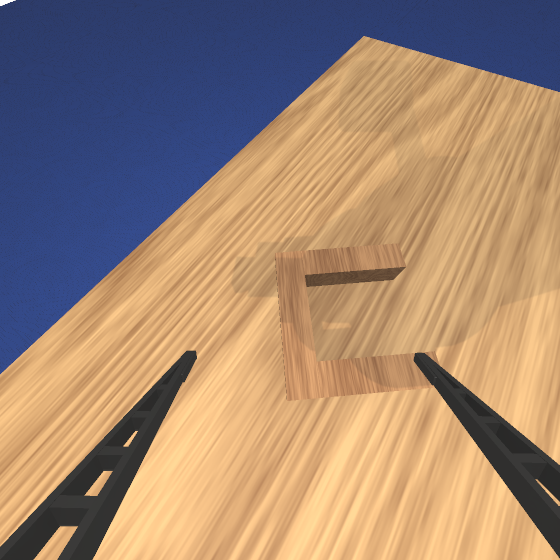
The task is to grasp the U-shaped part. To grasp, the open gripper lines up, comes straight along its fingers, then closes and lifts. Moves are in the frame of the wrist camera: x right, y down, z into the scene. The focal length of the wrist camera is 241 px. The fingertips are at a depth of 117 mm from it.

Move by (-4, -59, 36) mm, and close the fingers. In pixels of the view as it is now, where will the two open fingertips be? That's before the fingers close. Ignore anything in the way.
(210, 244) and (376, 244)

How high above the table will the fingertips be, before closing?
39 mm

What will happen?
The fingers miss it, and close on air.
